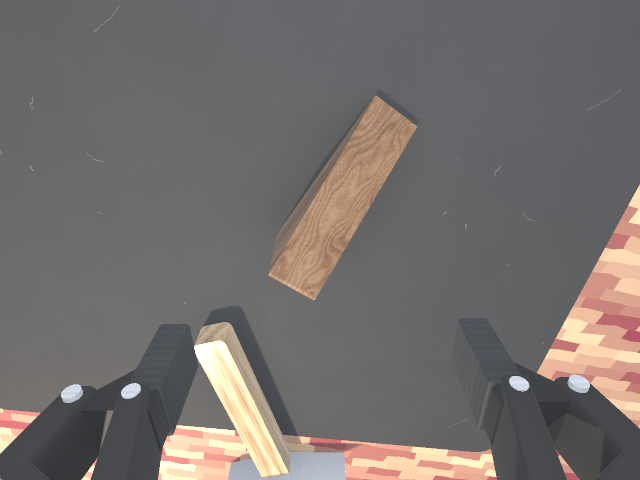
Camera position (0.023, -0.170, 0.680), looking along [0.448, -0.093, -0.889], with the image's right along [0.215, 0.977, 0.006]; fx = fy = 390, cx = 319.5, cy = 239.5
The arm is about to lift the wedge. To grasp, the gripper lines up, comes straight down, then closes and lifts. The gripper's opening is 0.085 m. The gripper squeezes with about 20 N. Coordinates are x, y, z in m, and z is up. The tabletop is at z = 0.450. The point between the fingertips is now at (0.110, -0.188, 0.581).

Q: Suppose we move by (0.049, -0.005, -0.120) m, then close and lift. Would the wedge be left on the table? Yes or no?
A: Yes

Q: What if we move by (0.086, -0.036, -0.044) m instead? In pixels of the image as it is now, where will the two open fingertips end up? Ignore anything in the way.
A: (211, 419) and (370, 416)

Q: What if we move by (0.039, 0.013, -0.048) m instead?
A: (277, 331) and (454, 327)

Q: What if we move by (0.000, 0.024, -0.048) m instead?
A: (278, 258) and (474, 254)

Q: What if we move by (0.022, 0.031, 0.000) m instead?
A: (300, 377) and (546, 373)

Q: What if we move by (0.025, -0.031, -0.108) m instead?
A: (211, 260) and (350, 258)

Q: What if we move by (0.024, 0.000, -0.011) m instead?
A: (225, 373) and (448, 369)

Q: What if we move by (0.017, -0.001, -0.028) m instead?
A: (227, 329) and (433, 325)

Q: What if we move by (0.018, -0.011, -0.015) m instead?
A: (195, 356) and (415, 352)
